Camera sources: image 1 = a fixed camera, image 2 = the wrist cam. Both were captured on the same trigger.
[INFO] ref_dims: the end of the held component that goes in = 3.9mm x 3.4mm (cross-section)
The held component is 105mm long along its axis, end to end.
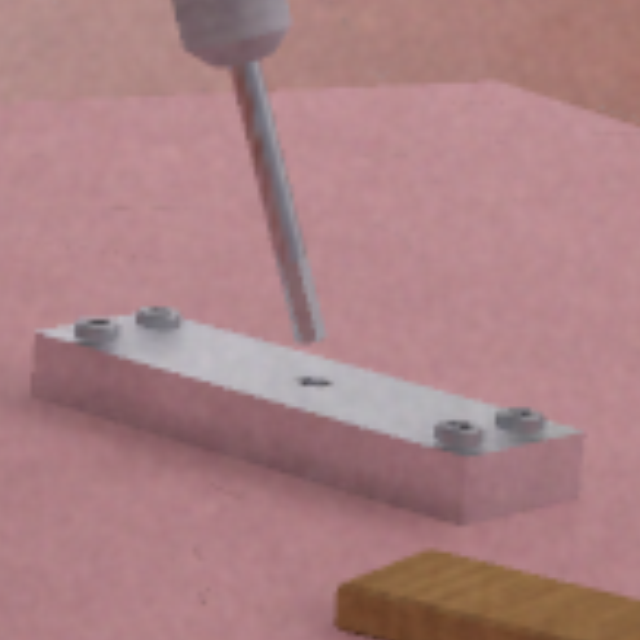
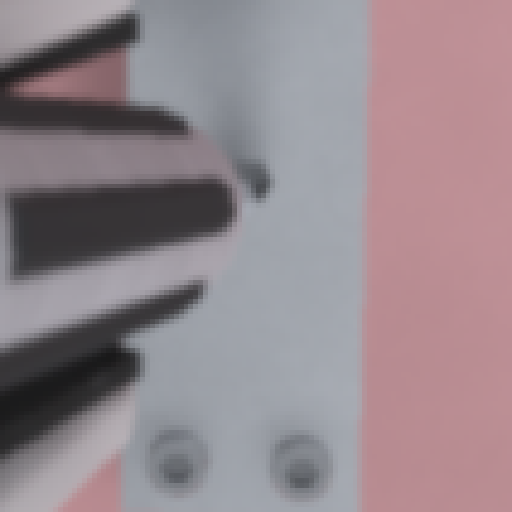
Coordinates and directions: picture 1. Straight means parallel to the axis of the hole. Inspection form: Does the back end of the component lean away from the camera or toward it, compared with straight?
The back end leans 5° away from the camera.
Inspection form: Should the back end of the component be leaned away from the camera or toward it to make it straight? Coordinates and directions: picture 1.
The back end should be leaned 5° toward the camera.
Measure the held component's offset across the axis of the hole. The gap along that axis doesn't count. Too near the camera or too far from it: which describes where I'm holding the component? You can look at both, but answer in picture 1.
Too near the camera.
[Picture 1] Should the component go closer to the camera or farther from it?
Farther
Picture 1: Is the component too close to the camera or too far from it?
Too close
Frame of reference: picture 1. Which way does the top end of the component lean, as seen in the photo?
Left
